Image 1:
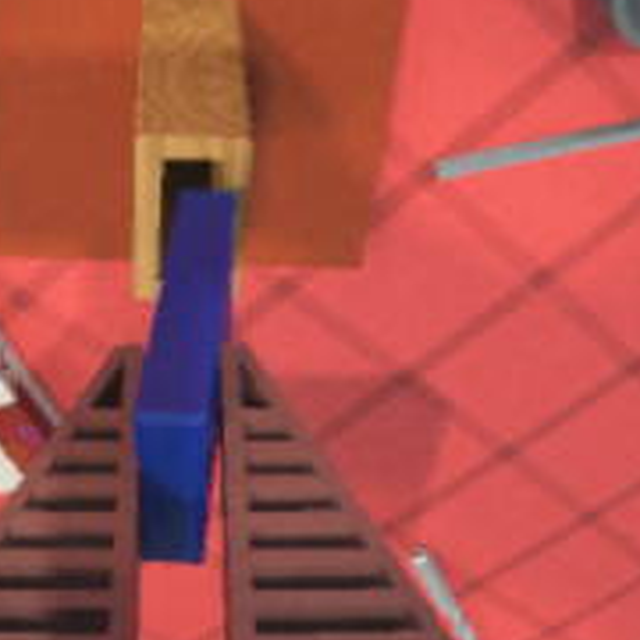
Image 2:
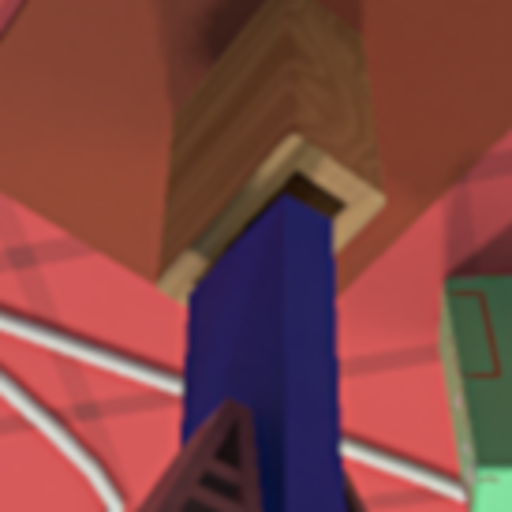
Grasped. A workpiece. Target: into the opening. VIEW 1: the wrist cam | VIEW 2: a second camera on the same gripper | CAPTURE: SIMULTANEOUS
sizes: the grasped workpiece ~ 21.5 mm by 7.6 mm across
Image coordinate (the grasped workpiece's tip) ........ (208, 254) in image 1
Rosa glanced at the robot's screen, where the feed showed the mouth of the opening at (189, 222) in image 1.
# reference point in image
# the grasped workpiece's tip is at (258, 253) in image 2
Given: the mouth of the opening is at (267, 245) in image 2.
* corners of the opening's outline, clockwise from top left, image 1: (161, 157), (224, 159), (215, 283), (157, 281)
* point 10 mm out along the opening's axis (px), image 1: (190, 265)
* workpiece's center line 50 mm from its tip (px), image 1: (172, 481)
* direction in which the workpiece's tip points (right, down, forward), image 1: [0.12, -0.56, 0.82]
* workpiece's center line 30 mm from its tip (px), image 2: (255, 443)
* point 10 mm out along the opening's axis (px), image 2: (268, 290)
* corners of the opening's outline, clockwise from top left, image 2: (296, 168), (349, 204), (241, 315), (190, 283)
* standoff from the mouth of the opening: 5.7 mm
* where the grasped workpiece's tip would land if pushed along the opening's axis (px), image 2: (258, 228)
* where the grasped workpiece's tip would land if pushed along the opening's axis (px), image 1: (207, 230)
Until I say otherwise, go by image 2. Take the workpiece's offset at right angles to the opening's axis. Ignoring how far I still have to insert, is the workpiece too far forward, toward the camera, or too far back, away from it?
It's too far forward.
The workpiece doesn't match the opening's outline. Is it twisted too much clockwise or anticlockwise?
anticlockwise
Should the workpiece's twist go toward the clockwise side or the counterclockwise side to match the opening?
clockwise
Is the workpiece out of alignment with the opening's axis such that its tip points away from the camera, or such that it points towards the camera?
towards
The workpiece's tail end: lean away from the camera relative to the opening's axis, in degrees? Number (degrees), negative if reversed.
10
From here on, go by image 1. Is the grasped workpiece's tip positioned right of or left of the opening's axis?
right
